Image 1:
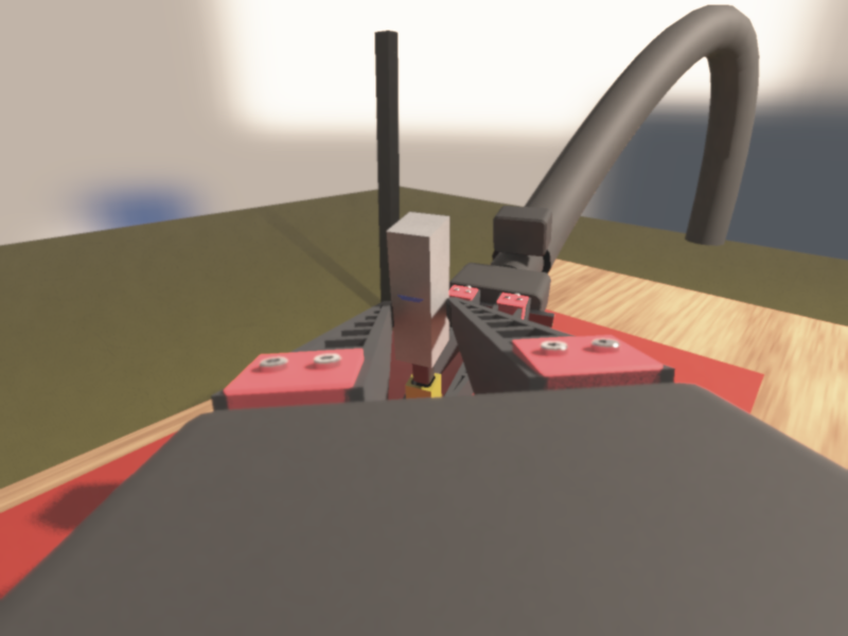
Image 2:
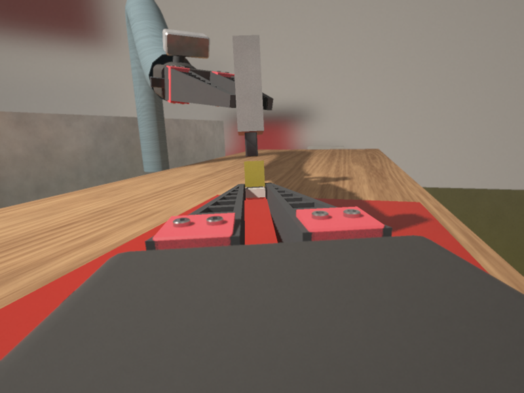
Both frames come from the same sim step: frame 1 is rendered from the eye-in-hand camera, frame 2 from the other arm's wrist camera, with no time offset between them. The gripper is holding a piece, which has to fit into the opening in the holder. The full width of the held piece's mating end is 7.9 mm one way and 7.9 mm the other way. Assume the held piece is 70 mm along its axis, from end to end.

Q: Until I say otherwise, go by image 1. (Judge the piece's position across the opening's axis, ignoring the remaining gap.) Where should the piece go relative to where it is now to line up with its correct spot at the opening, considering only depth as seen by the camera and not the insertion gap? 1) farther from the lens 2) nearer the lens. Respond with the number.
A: 1
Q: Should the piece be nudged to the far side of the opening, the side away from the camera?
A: Yes
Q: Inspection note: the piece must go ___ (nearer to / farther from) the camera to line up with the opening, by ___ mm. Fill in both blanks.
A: Farther from, 2 mm
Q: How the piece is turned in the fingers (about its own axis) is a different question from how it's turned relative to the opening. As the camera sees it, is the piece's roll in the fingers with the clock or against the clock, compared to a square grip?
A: with the clock
